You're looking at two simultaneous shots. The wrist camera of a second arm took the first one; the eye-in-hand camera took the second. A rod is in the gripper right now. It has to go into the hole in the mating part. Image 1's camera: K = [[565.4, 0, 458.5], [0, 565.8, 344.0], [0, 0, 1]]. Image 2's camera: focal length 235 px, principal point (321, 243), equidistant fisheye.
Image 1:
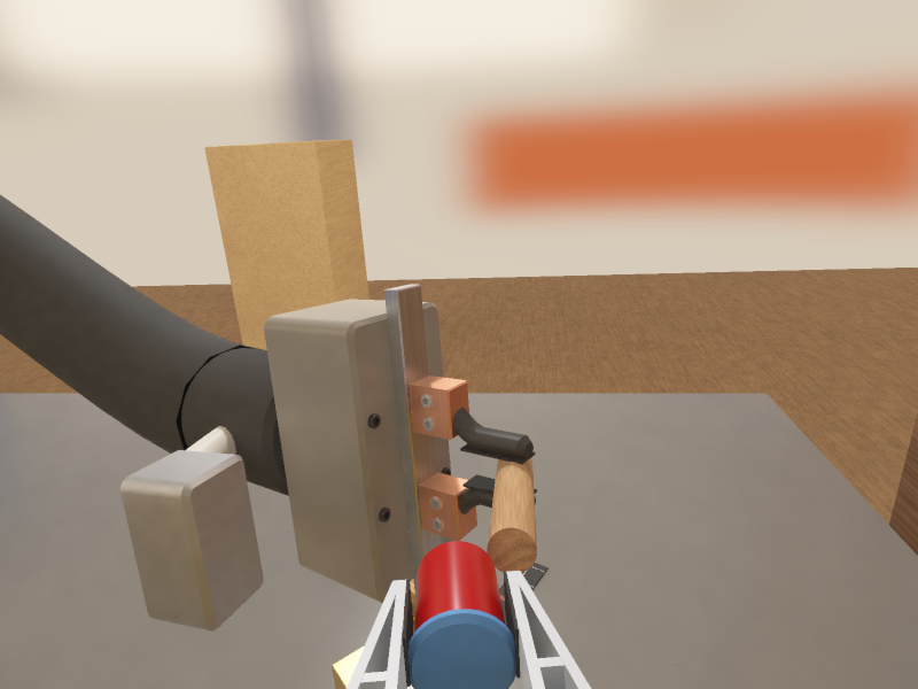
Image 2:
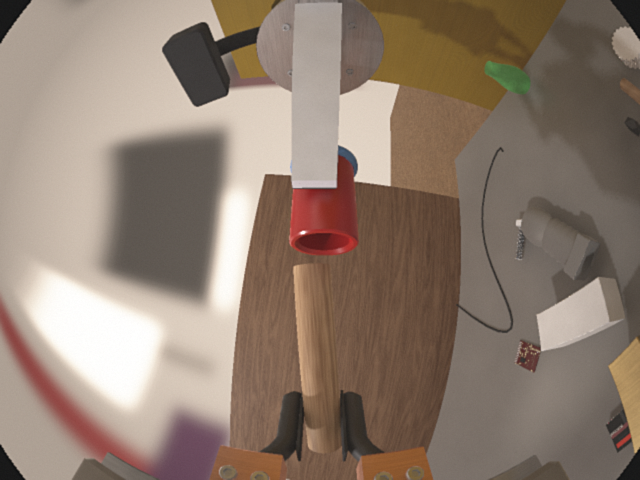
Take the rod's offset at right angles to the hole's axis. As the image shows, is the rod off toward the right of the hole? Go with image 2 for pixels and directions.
No
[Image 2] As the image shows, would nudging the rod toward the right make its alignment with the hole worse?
No
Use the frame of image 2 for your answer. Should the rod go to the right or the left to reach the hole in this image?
The right
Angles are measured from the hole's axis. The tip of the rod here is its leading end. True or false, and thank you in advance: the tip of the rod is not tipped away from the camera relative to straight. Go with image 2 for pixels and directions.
True
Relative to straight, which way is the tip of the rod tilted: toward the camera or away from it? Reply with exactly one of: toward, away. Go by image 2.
toward
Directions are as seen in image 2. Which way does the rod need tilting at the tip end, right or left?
Right
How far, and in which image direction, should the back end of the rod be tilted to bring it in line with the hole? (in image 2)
4° to the left
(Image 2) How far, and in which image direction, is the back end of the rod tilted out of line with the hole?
4° to the right
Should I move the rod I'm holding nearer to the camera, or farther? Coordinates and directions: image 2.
I should move it nearer.
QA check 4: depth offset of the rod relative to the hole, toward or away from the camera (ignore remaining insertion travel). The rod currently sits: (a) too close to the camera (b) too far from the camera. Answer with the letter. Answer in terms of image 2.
b
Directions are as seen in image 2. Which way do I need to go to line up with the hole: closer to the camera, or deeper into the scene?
Closer to the camera.
